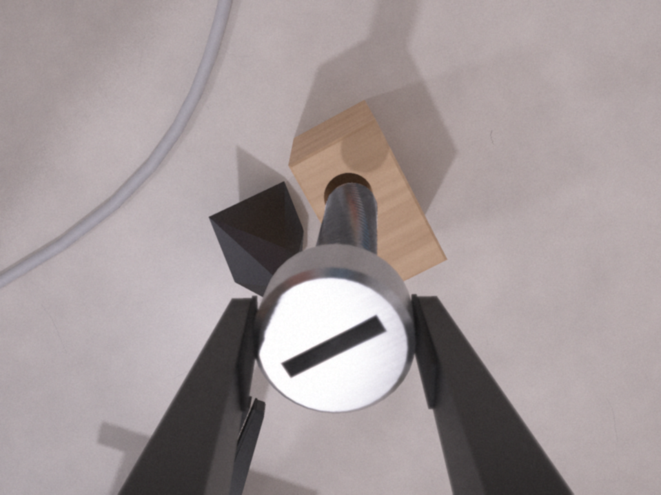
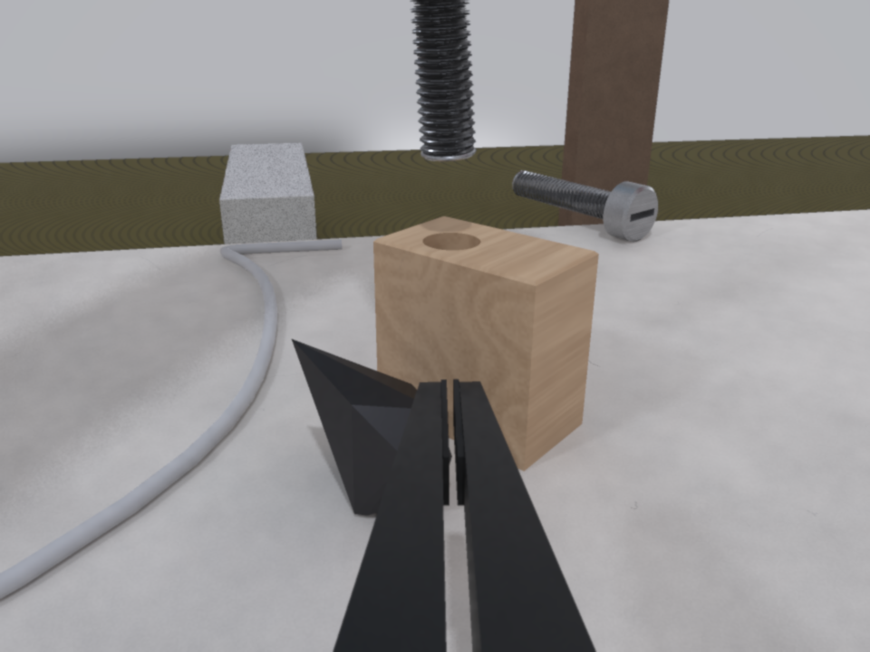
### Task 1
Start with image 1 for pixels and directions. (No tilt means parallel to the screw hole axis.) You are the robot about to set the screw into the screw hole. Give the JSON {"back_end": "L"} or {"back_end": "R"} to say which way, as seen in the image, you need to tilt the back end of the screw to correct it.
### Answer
{"back_end": "R"}
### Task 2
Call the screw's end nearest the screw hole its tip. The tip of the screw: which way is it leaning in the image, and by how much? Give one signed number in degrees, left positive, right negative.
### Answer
-4.9°
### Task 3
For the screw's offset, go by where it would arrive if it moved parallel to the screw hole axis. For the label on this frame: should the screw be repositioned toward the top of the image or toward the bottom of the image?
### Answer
Bottom
